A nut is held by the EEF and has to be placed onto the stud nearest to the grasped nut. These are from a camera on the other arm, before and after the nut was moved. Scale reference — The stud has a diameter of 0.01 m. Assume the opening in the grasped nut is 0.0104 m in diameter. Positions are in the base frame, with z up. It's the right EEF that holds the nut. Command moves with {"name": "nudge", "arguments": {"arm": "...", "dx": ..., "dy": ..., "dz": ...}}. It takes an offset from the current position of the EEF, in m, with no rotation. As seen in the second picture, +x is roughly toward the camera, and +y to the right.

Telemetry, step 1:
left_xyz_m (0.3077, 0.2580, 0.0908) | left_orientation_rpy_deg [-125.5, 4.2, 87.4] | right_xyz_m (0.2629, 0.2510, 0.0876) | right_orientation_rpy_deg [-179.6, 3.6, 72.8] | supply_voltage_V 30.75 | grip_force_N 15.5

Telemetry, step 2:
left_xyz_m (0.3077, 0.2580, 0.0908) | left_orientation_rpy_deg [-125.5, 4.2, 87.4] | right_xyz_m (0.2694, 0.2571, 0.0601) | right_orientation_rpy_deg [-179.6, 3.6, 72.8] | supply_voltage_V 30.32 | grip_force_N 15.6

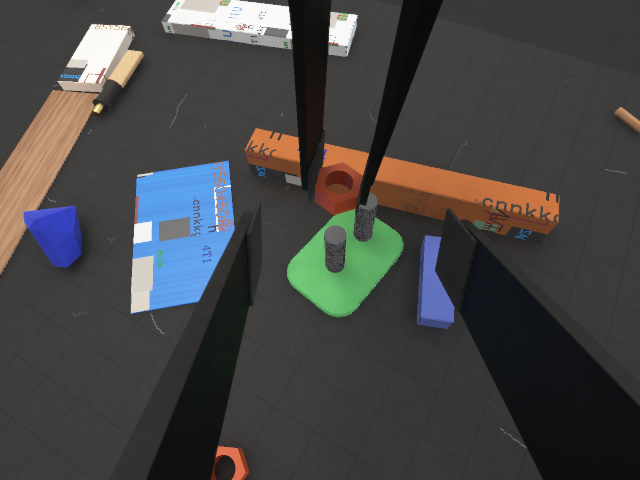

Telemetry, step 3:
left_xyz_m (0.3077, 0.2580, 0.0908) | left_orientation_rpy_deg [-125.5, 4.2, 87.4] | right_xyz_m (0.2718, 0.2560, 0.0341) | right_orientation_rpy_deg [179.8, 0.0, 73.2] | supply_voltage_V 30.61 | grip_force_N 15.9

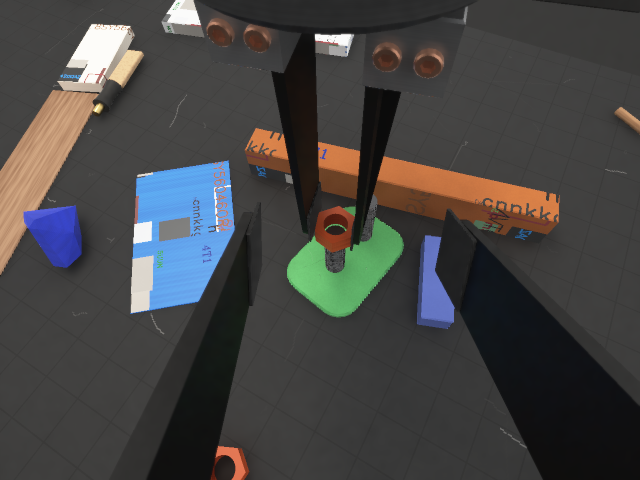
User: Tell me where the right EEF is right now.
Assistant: (0.2718, 0.2560, 0.0341)

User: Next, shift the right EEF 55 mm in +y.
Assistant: {"name": "nudge", "arguments": {"arm": "right", "dx": 0.0000, "dy": 0.0550, "dz": 0.0000}}

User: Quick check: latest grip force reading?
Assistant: 15.9 N
